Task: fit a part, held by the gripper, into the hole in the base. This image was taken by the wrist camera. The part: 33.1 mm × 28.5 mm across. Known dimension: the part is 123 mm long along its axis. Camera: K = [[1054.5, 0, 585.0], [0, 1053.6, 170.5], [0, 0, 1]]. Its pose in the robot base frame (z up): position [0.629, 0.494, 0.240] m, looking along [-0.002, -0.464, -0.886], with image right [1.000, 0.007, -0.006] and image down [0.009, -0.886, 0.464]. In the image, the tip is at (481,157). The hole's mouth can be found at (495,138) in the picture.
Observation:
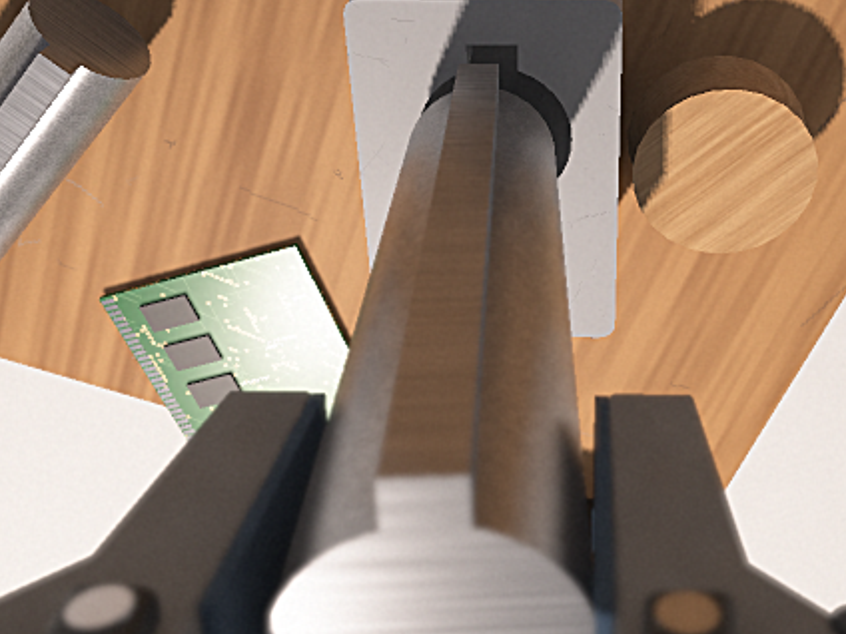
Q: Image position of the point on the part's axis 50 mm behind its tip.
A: (470,274)
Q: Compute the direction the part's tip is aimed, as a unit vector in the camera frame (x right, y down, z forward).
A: [-0.06, -0.36, 0.93]
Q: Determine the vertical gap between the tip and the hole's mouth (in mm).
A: 8.5 mm
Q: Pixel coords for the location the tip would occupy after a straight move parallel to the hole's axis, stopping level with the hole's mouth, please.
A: (485,138)
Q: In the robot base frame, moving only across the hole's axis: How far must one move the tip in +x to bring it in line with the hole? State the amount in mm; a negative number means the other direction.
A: 1.9
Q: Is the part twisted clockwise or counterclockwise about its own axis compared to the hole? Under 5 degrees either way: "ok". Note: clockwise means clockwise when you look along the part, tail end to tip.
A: ok
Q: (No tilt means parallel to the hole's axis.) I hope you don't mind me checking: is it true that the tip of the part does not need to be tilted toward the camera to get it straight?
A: No
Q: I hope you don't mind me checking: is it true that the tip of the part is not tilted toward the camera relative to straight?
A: Yes
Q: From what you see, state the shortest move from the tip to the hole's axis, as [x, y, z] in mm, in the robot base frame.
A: [1.9, -0.1, 0.0]
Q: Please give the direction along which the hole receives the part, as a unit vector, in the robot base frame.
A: [0.00, 0.00, -1.00]
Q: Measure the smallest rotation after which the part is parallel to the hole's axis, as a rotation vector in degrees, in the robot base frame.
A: [6, -4, 0]
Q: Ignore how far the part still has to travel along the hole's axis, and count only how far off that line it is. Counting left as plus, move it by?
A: -1.9 mm
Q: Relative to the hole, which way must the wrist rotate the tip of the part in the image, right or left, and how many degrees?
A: Right, 2 degrees
